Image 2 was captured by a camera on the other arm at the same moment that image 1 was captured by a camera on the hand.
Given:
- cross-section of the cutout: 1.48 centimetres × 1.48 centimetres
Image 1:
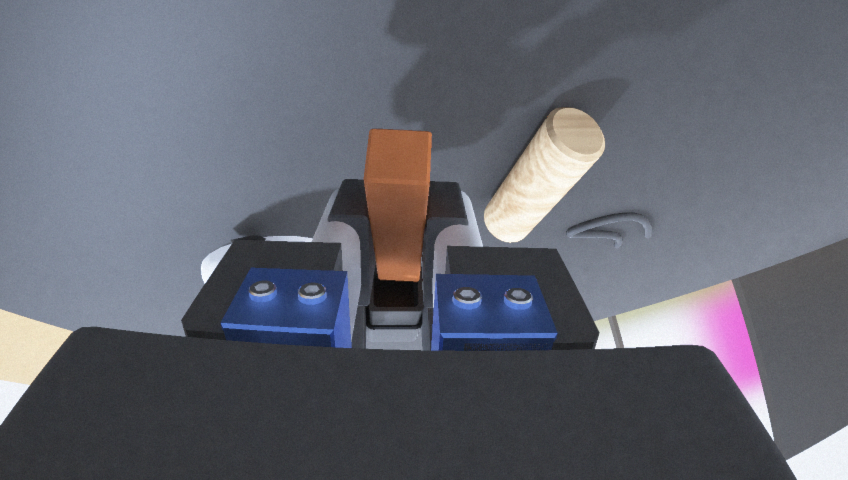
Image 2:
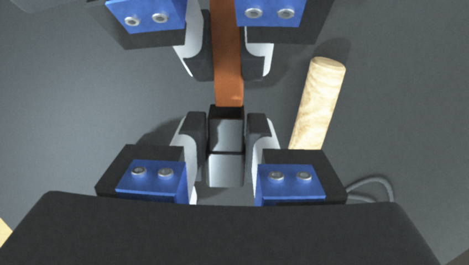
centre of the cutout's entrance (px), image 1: (395, 285)
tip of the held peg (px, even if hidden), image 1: (399, 261)
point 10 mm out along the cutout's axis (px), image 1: (397, 275)
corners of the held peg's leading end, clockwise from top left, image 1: (383, 243), (418, 245), (417, 280), (380, 277)
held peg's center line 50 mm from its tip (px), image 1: (398, 190)
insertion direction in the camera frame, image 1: [-0.10, 0.41, 0.91]
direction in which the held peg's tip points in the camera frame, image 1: [-0.04, 0.38, 0.92]
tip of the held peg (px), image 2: (229, 101)
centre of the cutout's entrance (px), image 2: (226, 111)
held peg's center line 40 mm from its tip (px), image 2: (226, 25)
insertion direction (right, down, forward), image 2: [-0.03, 0.86, 0.50]
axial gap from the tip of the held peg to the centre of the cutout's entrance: 2.0 mm
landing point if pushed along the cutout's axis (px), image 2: (229, 105)
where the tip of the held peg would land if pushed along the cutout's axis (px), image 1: (399, 263)
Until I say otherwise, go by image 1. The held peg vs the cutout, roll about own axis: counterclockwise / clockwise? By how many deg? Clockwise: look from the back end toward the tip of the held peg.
clockwise, 5 degrees
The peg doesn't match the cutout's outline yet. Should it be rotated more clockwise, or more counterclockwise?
It should be rotated more counterclockwise.
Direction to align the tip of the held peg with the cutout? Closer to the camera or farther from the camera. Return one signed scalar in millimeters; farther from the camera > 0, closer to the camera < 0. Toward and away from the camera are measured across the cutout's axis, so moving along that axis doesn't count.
-7.9
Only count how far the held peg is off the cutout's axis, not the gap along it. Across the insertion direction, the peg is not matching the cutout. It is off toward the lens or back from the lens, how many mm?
Back from the lens, 7.9 mm.
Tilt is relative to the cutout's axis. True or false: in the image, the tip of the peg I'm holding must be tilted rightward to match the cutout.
False
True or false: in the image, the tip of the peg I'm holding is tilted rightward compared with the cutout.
True
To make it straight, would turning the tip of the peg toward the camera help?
Yes
